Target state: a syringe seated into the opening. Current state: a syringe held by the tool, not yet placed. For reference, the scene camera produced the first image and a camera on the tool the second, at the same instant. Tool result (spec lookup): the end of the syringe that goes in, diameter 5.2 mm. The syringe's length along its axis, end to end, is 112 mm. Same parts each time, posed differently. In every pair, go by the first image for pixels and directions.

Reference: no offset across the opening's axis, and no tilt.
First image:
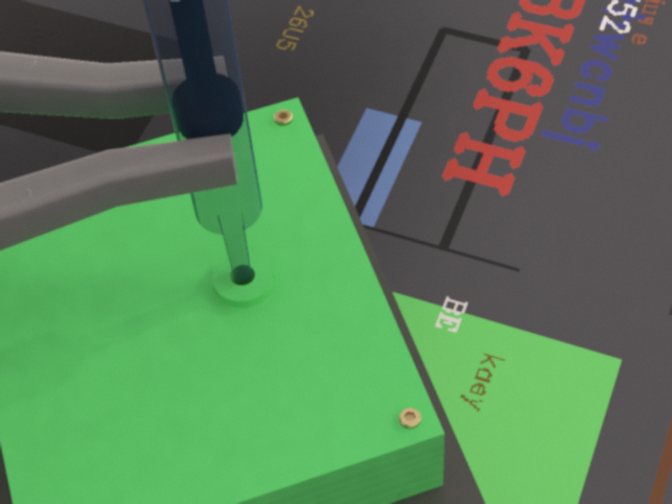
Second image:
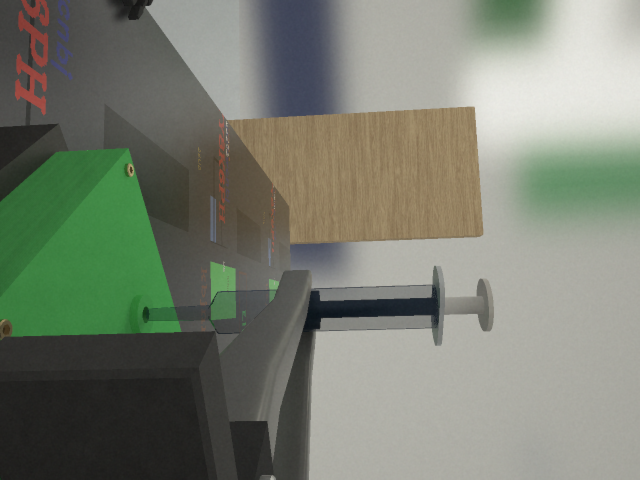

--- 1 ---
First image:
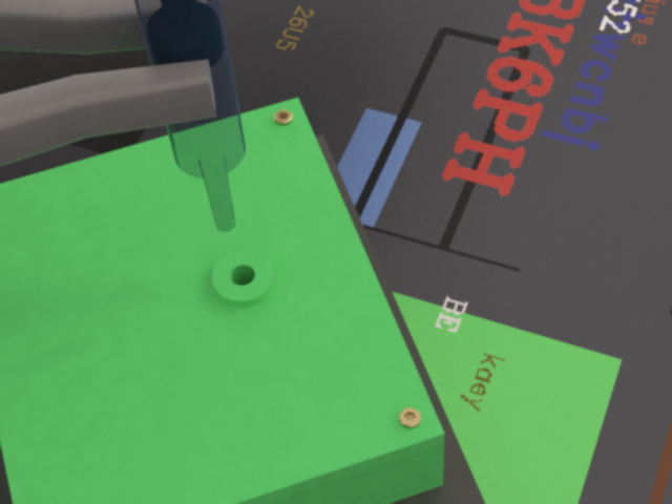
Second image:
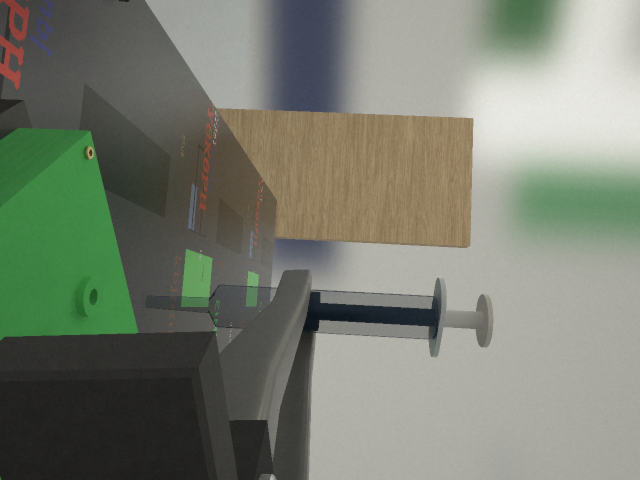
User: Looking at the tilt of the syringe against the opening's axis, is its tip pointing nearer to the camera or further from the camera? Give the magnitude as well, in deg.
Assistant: 0 degrees
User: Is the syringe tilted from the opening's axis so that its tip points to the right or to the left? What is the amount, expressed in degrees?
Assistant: 0 degrees
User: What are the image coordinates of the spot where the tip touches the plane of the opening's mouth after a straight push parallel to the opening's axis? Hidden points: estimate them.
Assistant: [236, 275]
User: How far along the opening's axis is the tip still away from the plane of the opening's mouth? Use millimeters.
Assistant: 19.3 mm

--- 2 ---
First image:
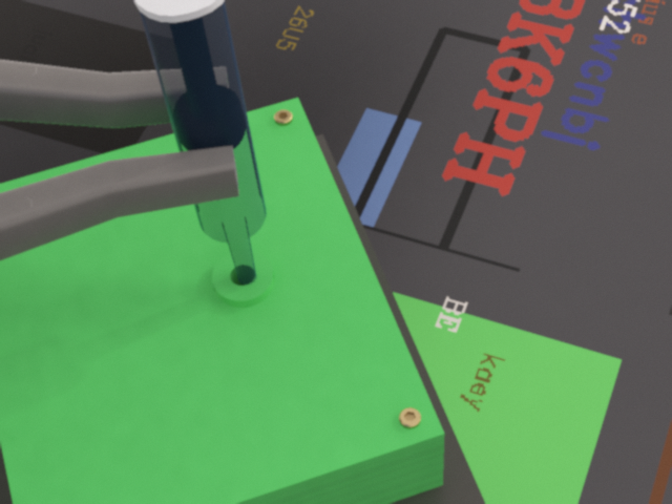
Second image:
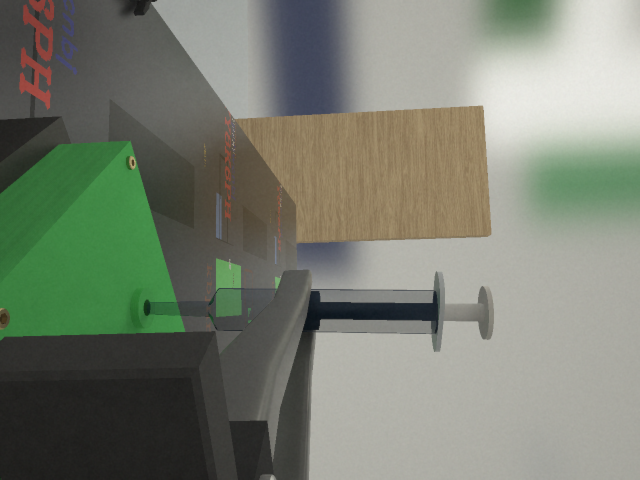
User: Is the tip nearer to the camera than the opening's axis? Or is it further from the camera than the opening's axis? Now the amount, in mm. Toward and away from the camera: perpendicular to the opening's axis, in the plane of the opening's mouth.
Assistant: 0.9 mm nearer
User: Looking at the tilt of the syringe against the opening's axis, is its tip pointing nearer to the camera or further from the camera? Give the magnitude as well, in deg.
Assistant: 2 degrees further
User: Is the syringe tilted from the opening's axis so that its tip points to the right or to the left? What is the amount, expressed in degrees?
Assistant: 1 degree right
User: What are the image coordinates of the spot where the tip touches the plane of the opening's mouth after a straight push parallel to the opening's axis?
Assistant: [247, 277]
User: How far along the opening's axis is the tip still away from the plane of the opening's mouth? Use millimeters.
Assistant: 0.2 mm
